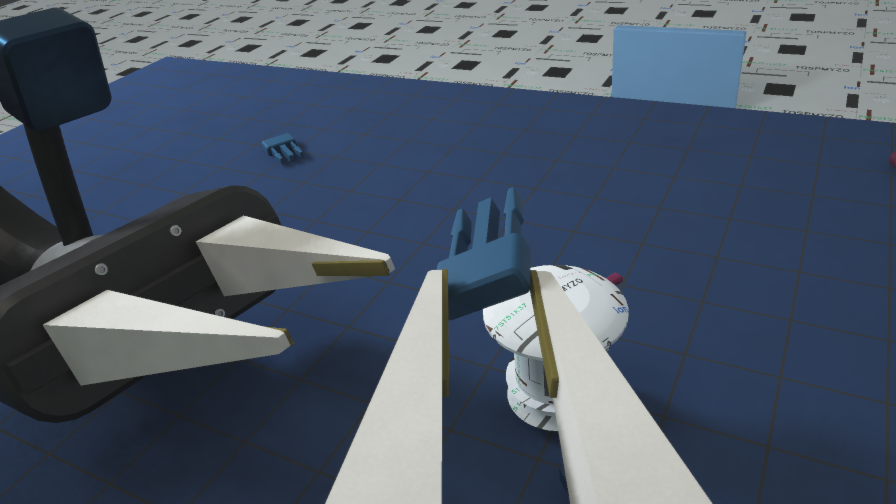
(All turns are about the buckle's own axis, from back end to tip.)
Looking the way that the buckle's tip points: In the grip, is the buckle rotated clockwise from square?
no

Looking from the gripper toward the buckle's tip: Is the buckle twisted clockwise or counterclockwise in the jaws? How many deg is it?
counterclockwise, 31 degrees

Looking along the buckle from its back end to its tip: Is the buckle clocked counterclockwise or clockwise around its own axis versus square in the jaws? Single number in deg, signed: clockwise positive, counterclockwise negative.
-31

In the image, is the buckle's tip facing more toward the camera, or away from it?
away

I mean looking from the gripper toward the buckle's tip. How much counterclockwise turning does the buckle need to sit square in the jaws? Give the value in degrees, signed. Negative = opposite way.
-31
